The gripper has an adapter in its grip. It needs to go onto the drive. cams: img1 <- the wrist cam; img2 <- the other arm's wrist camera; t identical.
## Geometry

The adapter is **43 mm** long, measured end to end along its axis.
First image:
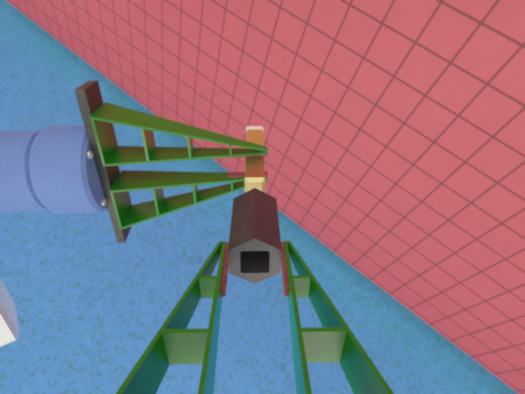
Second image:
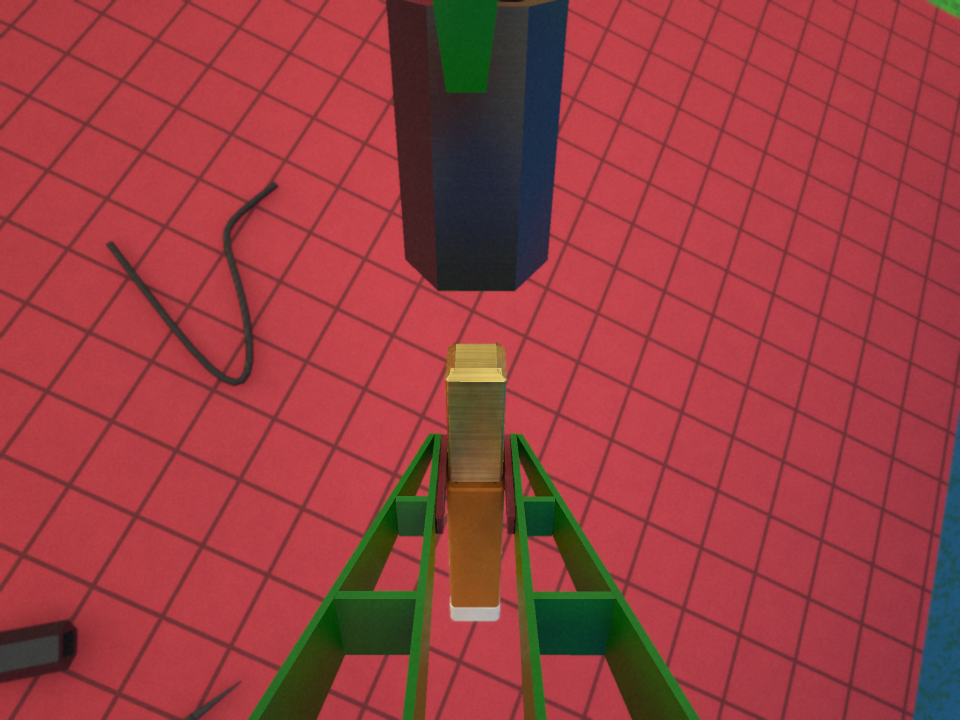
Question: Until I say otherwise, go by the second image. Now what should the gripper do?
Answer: It's lined up and straight, so slide it straight on.
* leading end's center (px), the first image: x=254, y=208
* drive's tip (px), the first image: x=254, y=188
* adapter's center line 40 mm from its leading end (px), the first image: x=254, y=257
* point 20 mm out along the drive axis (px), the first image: x=254, y=206
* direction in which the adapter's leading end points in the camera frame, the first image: [-0.02, -0.53, 0.85]
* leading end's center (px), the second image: x=476, y=261
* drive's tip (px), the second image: x=476, y=355
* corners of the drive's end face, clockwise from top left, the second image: x=452, y=341, x=500, y=341, x=501, y=370, x=450, y=370
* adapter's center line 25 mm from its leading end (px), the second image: x=477, y=124
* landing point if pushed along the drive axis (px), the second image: x=476, y=355
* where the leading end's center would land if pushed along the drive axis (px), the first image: x=254, y=188
